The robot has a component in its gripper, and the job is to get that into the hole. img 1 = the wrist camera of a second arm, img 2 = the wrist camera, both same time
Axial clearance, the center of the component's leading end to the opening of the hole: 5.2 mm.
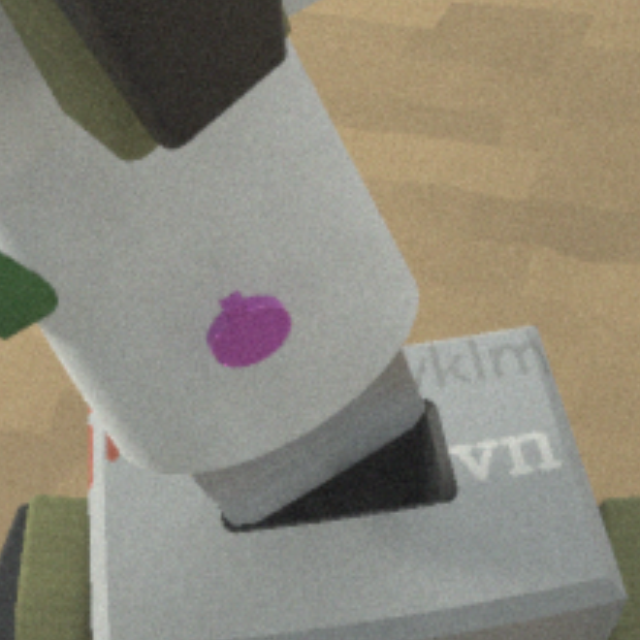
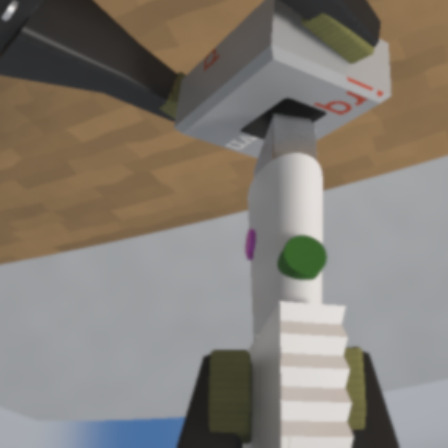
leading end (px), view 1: (313, 441)
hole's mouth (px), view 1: (333, 464)
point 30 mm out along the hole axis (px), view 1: (317, 244)
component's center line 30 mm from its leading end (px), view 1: (194, 241)
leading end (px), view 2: (283, 139)
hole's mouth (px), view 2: (281, 122)
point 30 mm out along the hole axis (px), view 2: (274, 245)
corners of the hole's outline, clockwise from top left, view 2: (243, 130), (287, 99), (323, 113), (276, 142)
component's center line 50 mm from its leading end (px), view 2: (287, 350)
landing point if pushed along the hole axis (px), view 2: (284, 119)
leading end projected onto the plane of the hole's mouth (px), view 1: (316, 471)
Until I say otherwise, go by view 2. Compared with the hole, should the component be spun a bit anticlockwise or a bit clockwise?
clockwise
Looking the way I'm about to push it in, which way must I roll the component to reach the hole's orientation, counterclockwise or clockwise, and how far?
Clockwise, 20°.
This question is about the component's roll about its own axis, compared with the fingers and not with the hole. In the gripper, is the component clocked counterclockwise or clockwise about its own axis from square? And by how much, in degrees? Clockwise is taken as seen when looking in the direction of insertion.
clockwise, 15 deg
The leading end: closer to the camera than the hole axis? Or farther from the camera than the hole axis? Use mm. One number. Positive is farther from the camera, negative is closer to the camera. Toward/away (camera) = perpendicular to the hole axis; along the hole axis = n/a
-2
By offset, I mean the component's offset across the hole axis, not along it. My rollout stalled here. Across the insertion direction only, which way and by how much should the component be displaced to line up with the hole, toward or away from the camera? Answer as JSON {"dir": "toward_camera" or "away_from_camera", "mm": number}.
{"dir": "away_from_camera", "mm": 2}
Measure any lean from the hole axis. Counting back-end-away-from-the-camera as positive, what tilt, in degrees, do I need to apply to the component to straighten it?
13 degrees
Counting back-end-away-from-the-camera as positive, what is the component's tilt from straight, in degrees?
-13 degrees
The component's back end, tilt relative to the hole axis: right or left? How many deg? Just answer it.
right, 4 deg
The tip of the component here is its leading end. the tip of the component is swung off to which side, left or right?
left
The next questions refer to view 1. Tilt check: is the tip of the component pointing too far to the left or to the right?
right
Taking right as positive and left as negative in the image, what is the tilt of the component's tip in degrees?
12°
